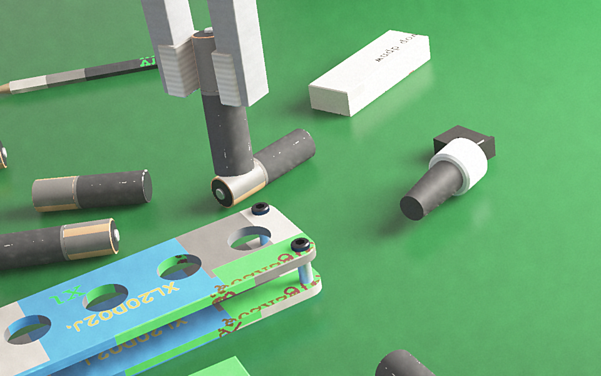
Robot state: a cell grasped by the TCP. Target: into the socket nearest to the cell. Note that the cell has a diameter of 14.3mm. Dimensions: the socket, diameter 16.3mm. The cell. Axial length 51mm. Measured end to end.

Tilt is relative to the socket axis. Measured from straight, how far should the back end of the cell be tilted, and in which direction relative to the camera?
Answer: 10°, toward the camera
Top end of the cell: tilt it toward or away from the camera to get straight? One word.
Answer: toward
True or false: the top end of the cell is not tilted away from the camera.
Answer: False
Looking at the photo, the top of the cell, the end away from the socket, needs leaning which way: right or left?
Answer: left
